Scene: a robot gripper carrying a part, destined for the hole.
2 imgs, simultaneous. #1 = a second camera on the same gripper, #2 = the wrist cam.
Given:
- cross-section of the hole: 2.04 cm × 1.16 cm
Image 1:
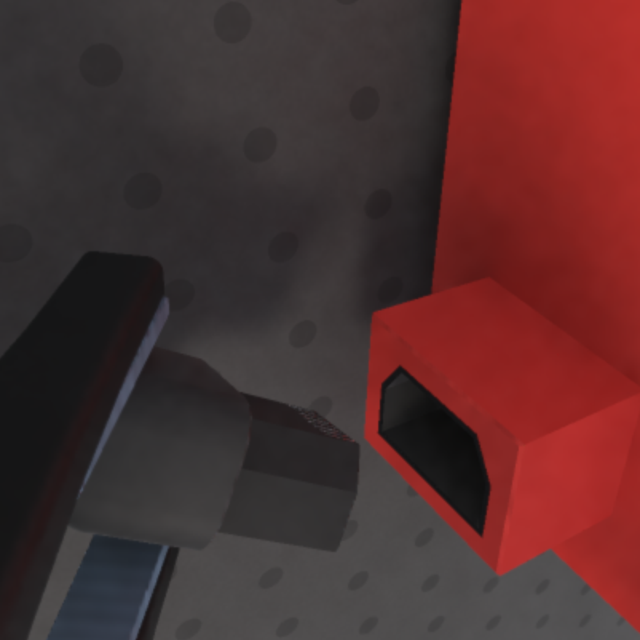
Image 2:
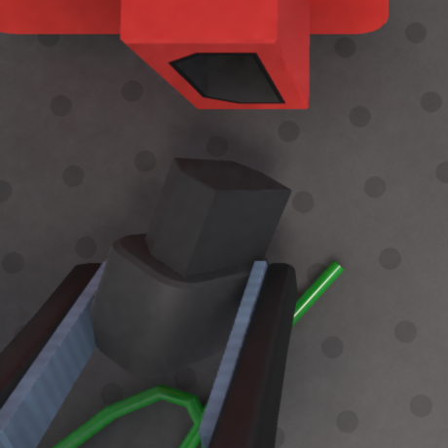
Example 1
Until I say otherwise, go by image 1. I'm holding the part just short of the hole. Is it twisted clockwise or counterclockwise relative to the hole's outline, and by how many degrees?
Counterclockwise, 20 degrees.
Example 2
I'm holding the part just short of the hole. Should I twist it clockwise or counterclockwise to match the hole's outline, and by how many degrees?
Clockwise, 20 degrees.
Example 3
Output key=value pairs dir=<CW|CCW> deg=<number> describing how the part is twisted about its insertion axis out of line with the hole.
dir=CCW deg=20
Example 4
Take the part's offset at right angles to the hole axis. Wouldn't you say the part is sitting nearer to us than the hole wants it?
No
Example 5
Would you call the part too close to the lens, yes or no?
No
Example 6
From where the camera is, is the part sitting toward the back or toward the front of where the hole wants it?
back
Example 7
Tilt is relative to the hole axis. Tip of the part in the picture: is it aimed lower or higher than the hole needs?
lower
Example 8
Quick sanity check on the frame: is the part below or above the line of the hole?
Above
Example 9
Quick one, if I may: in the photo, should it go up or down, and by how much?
Down, 1.5 mm
